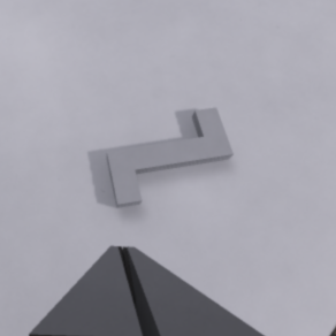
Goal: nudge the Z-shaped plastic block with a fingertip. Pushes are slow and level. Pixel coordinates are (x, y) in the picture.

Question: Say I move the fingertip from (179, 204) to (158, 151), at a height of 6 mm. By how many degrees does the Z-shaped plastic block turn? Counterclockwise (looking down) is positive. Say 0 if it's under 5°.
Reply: -15
